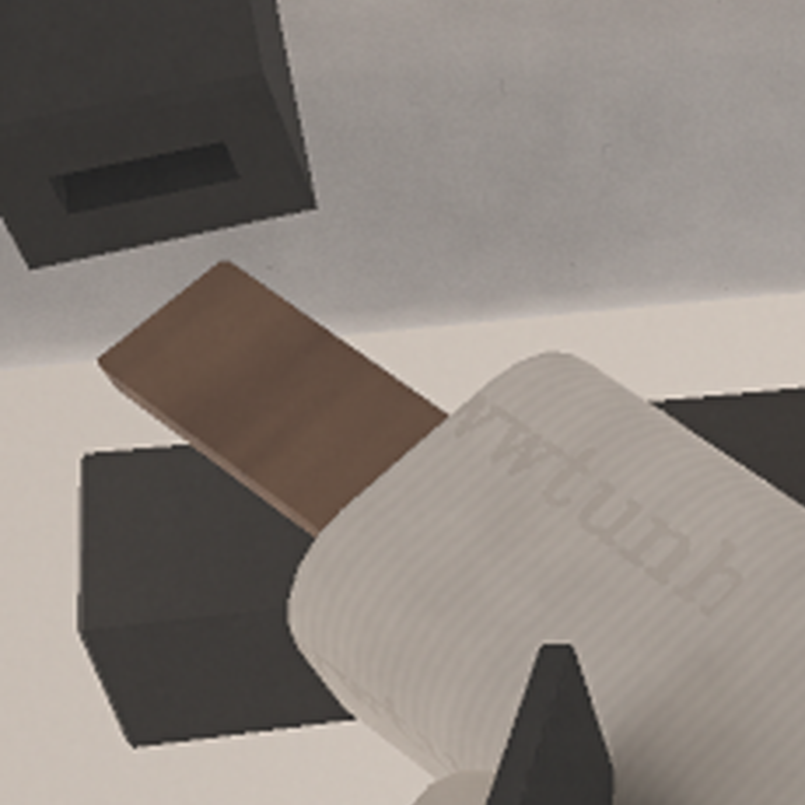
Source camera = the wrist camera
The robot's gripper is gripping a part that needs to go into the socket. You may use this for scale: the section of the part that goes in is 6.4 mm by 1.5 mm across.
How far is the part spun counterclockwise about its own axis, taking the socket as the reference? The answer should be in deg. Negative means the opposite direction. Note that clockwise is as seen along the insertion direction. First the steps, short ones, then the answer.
Across its tip, its midline runs from [102, 373] to [232, 269]
Matched to the socket, that would run from [97, 365] to [236, 277]
So it's rolled about 8° counterclockwise
Final answer: 8
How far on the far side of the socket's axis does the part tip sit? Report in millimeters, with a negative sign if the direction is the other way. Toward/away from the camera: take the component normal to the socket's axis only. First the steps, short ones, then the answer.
Tip at [168, 320], socket at [145, 178]
Gap along the axis ≈ 6.2 mm
Pushed straight in, it lands at [157, 228]
Its miss has a component of 50.8 px farther from the camera
Scale that way ≈ 21.99 px/mm
Offset = 50.8 / 21.99 = 2.3 mm
Final answer: 2.3
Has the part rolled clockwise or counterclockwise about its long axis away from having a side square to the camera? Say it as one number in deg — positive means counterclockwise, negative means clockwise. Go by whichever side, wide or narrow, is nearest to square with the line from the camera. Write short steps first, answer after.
Across its tip, its midline runs from [102, 373] to [232, 269]
Square to the camera, that would run from [115, 385] to [220, 256]
So it's rolled about 15° clockwise
Final answer: -15
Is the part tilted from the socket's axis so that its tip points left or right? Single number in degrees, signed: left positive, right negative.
32
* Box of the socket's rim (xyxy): [47, 141, 240, 215]
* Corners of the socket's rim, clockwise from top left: [47, 177], [224, 141], [240, 178], [66, 215]
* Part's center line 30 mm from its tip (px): [734, 730]
